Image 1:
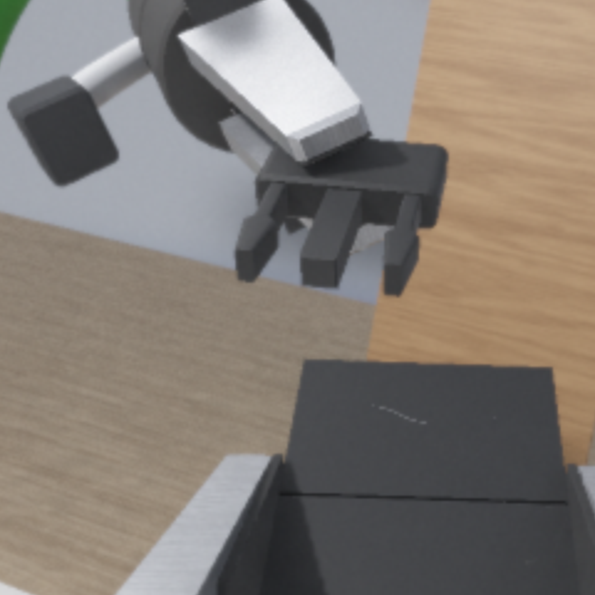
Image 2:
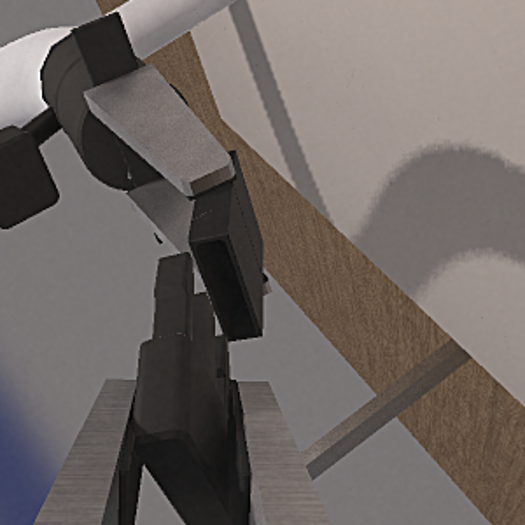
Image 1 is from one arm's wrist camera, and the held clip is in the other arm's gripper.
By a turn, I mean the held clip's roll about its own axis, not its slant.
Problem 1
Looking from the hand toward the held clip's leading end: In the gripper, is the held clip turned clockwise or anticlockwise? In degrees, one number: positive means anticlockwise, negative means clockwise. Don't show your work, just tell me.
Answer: 19
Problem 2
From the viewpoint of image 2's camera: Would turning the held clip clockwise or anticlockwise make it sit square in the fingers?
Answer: Clockwise
